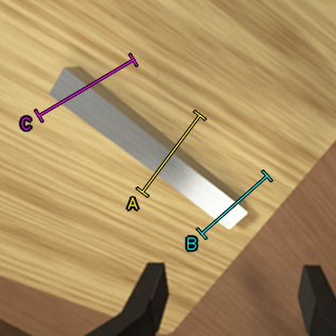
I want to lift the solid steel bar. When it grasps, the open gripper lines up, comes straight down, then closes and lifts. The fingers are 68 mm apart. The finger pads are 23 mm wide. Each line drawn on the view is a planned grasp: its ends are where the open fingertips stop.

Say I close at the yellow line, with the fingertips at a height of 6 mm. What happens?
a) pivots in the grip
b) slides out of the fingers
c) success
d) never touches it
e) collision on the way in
c
